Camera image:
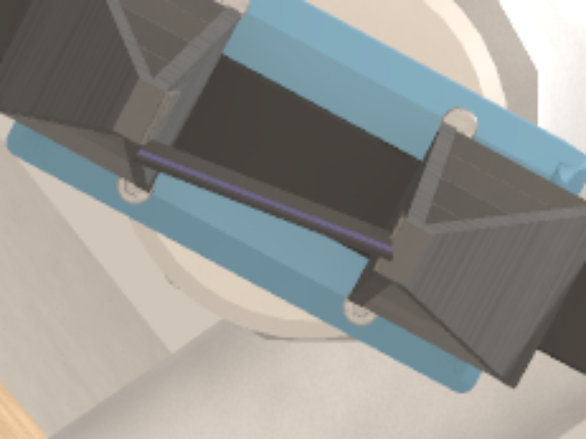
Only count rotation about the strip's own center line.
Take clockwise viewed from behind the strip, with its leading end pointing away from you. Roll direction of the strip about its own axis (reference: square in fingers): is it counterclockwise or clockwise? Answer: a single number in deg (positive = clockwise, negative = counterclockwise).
6.9
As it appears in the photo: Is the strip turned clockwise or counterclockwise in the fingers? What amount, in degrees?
6.9° counterclockwise
